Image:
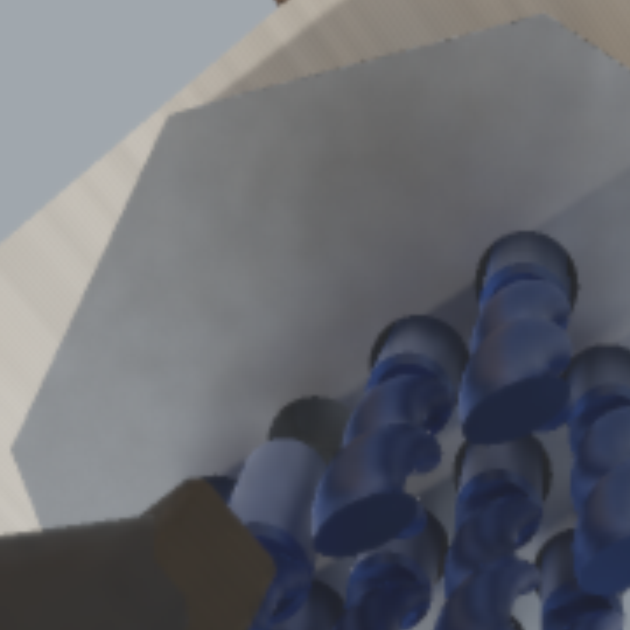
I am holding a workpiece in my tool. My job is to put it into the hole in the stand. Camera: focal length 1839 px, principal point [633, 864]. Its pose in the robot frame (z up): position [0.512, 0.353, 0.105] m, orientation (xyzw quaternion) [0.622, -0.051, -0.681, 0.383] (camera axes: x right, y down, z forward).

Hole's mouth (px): [317, 446]
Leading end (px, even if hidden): [287, 480]
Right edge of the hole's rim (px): [368, 446]
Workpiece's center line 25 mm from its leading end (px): [268, 542]
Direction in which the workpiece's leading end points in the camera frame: [-0.11, -0.39, 0.91]
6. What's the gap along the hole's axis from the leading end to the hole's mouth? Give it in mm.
Unclear when looking along the axis: roughly 11 to 31 mm. A look from the side would help.
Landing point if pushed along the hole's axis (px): [305, 447]
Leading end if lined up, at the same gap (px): [300, 480]
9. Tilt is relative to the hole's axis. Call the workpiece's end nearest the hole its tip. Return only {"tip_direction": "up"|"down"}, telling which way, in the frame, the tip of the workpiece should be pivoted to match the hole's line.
{"tip_direction": "up"}
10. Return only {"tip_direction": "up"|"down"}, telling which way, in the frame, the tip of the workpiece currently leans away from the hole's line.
{"tip_direction": "down"}
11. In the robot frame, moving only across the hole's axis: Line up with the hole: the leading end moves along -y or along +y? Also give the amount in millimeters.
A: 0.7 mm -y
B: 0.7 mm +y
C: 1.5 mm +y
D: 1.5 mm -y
A
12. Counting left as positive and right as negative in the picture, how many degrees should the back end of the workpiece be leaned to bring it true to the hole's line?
4°
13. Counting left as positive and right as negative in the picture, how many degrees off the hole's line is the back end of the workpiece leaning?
-4°
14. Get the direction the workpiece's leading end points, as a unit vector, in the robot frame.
[-1.00, -0.03, 0.07]
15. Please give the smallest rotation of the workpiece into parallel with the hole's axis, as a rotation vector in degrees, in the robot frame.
[0, -4, 1]
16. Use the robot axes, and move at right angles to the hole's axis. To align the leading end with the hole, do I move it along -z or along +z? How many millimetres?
-z, 1.1 mm
